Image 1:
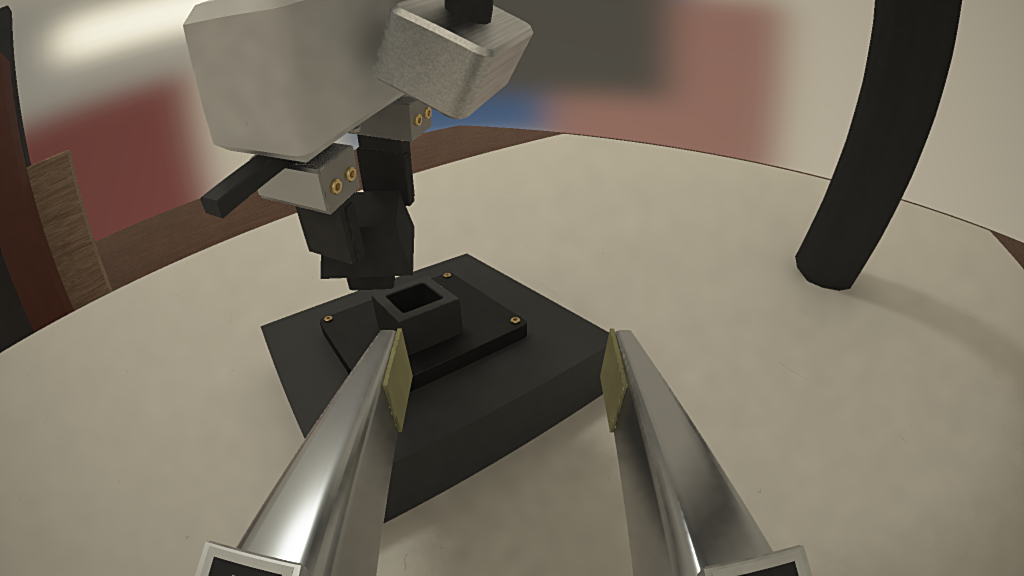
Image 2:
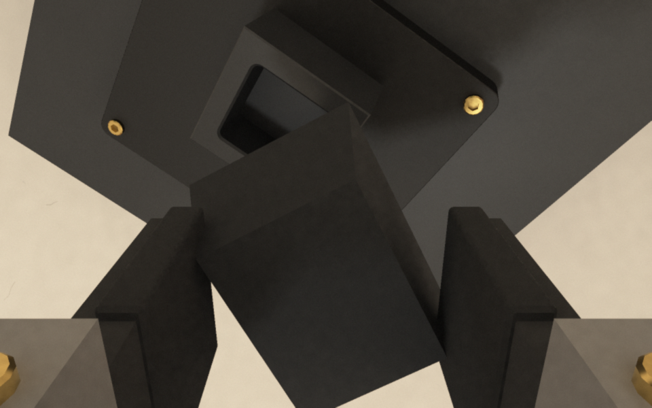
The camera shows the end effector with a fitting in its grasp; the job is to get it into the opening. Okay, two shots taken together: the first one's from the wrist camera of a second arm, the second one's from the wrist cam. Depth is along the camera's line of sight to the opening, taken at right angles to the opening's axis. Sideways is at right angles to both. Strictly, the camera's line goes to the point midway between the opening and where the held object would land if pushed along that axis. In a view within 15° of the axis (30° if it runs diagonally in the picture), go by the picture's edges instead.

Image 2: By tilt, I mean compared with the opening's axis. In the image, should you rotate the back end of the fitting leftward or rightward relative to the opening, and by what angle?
Leftward, 7°
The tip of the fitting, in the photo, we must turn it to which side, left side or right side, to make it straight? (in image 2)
right
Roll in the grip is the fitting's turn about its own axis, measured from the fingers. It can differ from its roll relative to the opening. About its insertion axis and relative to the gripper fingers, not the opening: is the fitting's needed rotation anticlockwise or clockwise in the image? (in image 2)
clockwise
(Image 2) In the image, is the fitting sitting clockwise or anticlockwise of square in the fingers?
anticlockwise
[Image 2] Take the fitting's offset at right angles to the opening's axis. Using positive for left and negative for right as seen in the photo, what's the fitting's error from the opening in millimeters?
-19.3 mm
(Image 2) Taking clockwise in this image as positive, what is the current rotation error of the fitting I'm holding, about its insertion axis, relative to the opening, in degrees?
+30°
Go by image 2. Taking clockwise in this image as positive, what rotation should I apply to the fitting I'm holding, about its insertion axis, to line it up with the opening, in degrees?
-30°
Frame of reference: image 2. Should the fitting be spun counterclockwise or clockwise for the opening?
Counterclockwise
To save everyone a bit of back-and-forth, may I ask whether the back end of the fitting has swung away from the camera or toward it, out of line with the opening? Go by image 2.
Toward
